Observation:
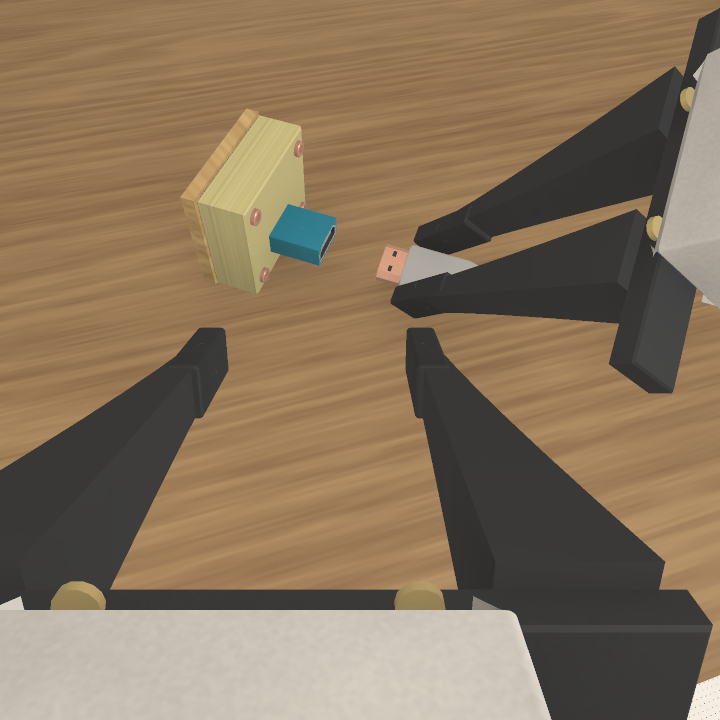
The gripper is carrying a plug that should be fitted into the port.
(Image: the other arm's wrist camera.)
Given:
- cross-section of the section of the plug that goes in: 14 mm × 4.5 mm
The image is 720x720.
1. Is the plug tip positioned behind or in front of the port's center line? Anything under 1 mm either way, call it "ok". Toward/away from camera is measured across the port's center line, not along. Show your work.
Leading end at [381, 260], port at [327, 241]
Gap along the axis ≈ 20.9 mm
Pushed straight in, it lands at [328, 245]
Its miss has a component of 1.8 px away from the viewer
Scale that way ≈ 0.68 px/mm
Offset = 1.8 / 0.68 = 2.6 mm
Answer: behind

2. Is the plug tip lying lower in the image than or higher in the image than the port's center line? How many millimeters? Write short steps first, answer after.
Leading end at [381, 260], port at [327, 241]
Gap along the axis ≈ 20.9 mm
Pushed straight in, it lands at [328, 245]
Its miss has a component of 3.6 px toward the bottom of the picture
Scale that way ≈ 2.72 px/mm
Offset = 3.6 / 2.72 = 1.3 mm
Answer: 1.3 mm lower

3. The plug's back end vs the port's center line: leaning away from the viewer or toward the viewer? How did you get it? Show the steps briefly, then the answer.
If it were straight, the plug would be seen about 81° from end-on
It's seen about 84° from end-on
Its back end leans 84 - 81 = 3° away from the viewer, so its leading end points toward the viewer
Answer: away

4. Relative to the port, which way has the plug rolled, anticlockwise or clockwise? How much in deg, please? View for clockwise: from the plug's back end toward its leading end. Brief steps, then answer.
Across its leading end, its midline runs from [375, 277] to [386, 244]
Matched to the port, that would run from [375, 274] to [386, 247]
So it's rolled about 15° anticlockwise
Answer: 15° anticlockwise

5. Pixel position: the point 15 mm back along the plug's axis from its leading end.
[419, 271]

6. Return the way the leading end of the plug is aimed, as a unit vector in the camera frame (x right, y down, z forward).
[-0.95, -0.29, 0.10]

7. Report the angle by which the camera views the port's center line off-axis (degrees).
75

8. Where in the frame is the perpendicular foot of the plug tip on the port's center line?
[380, 256]

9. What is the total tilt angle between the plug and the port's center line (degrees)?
3
